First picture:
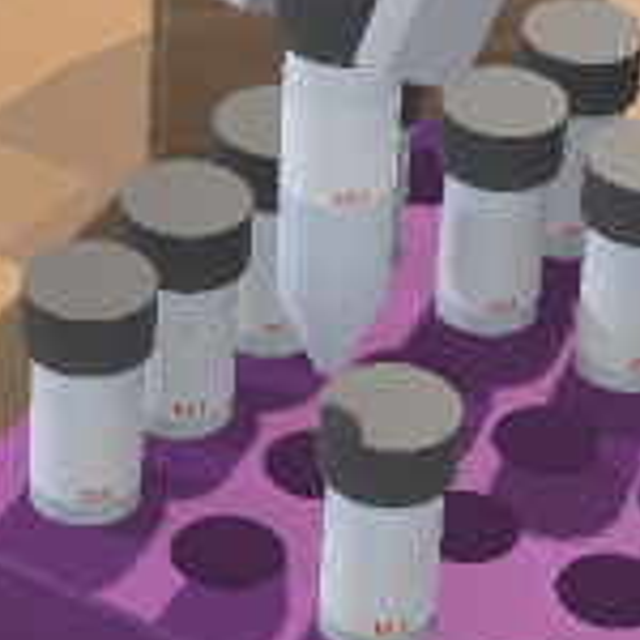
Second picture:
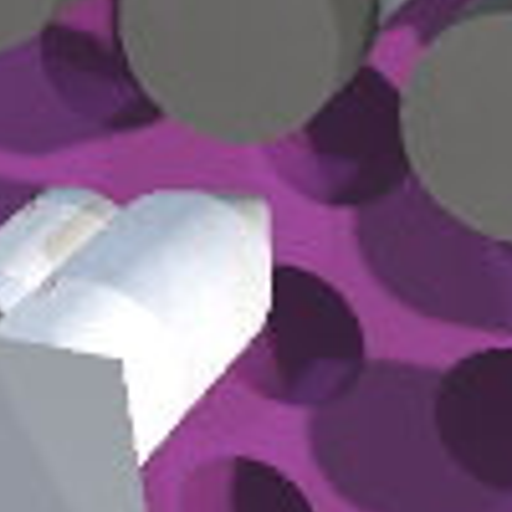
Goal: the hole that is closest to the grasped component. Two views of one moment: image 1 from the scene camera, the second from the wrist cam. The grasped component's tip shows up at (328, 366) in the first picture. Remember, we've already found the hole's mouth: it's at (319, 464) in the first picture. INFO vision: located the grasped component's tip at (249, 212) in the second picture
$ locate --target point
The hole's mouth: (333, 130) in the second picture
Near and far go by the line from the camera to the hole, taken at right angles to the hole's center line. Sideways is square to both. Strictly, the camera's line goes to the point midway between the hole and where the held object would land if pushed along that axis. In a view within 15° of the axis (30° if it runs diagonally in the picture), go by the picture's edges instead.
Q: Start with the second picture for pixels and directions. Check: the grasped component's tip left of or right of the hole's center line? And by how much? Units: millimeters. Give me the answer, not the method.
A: Left, 0.3 mm

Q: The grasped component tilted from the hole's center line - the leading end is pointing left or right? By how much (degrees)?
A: 0 deg

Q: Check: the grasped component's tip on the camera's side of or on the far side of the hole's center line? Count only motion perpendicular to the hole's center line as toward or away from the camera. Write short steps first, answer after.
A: The second picture: leading end at (249, 212), hole at (333, 130)
The first picture: leading end at (328, 366), hole at (319, 464)
Let g be the gap along the axis, d the offset away from the second picture's camera, and s the offset to the right in the second picture
s ≈ -0.3 mm
In the second picture it looks 9.7 mm out along the axis: 0.51 g + 0.86 d = 9.7
In the first picture it looks 12.7 mm out along the axis: 0.78 g - 0.53 d + 0.33 s = 12.7
Solving: g = 17.2 mm, d = 1.1 mm
So: Far side

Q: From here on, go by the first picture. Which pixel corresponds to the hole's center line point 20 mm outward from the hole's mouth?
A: (326, 343)

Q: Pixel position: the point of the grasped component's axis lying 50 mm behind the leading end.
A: (344, 39)

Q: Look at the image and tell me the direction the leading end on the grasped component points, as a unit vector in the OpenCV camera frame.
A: [-0.03, 0.81, 0.58]

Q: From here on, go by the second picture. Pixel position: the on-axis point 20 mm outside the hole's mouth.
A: (247, 219)

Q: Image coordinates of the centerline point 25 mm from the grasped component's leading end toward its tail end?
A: (120, 340)

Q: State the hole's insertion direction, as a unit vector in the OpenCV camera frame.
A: [0.49, -0.38, 0.78]

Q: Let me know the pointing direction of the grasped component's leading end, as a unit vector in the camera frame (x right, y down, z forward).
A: [0.50, -0.37, 0.79]

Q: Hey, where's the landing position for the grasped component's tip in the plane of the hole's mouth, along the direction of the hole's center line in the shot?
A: (322, 136)

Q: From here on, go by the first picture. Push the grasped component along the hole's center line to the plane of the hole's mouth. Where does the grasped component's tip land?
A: (321, 469)
